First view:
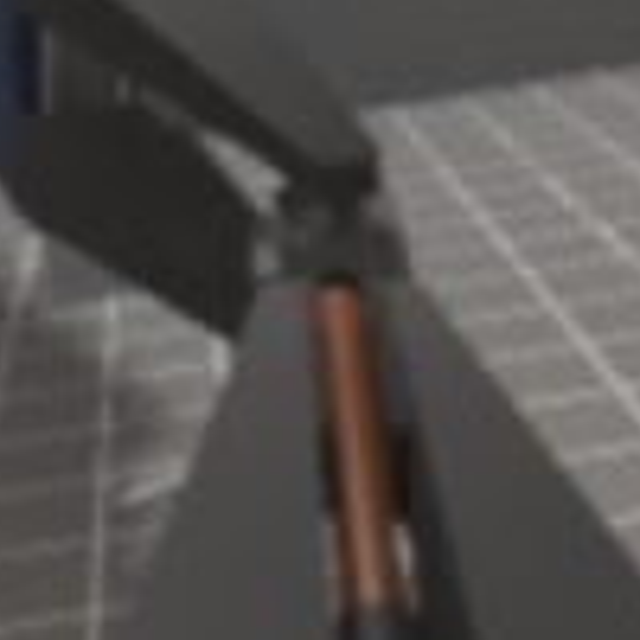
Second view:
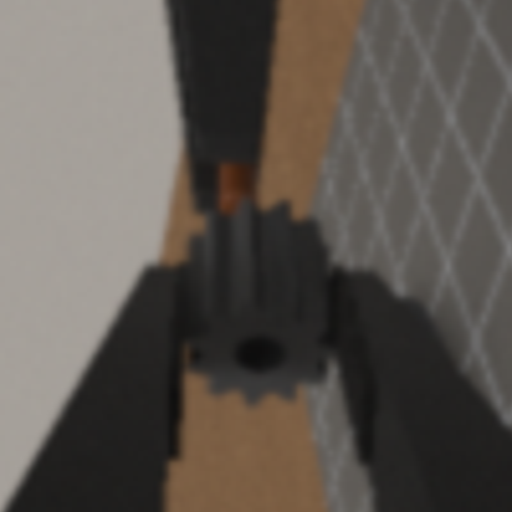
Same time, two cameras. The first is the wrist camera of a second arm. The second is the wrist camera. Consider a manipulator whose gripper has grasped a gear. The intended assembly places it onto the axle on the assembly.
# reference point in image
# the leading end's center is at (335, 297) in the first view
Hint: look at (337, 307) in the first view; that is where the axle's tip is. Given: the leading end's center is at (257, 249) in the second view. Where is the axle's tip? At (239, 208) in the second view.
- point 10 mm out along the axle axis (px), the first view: (333, 274)
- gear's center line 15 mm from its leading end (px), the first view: (330, 251)
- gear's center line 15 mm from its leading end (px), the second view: (259, 327)
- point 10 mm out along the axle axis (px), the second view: (240, 254)
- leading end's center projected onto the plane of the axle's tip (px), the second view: (256, 209)
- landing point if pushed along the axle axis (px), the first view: (339, 327)
